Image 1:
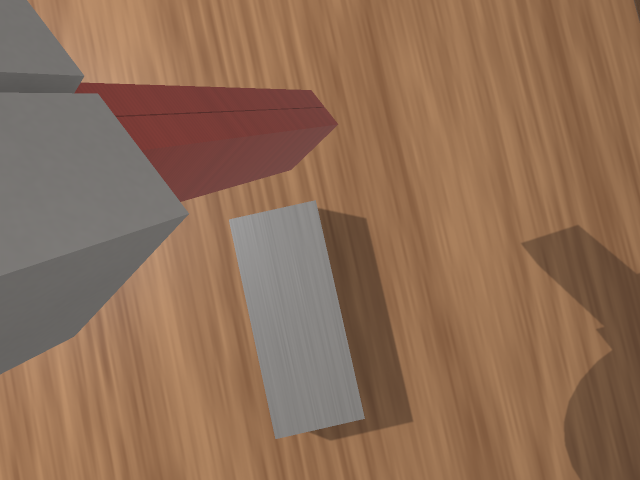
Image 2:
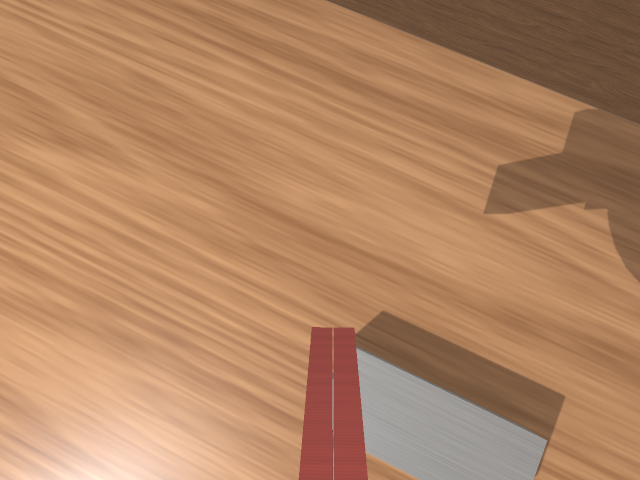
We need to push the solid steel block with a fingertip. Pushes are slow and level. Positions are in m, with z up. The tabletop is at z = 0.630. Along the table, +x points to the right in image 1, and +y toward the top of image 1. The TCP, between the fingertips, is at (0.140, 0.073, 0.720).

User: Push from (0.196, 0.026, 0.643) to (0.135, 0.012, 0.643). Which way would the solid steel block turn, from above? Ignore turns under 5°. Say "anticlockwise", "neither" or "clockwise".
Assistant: clockwise
